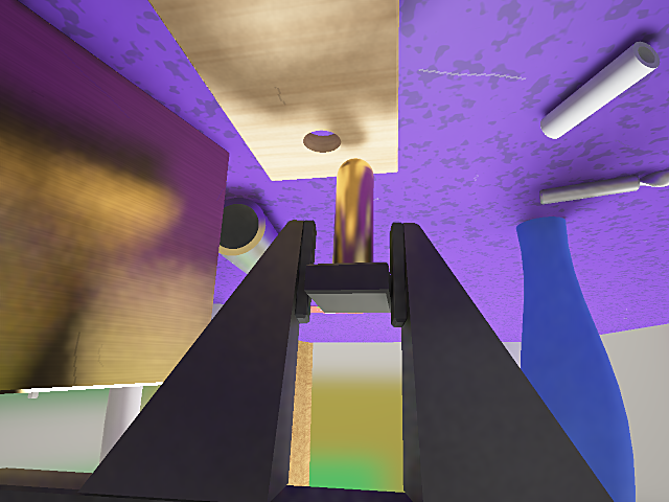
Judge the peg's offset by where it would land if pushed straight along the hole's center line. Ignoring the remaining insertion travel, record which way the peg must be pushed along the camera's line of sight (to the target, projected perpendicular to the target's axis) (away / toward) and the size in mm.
Toward, 2.2 mm

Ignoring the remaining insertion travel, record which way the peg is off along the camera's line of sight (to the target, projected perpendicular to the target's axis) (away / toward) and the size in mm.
Away, 2.2 mm

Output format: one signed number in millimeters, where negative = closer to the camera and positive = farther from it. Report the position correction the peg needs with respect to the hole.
-2.2

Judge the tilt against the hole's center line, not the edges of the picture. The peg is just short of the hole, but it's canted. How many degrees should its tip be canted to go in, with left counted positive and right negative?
+2°

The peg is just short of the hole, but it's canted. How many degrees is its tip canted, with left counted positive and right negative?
-2°

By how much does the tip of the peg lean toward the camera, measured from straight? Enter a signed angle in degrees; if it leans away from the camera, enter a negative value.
-6°

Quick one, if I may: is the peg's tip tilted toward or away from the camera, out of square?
Away

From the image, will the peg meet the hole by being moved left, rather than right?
Yes
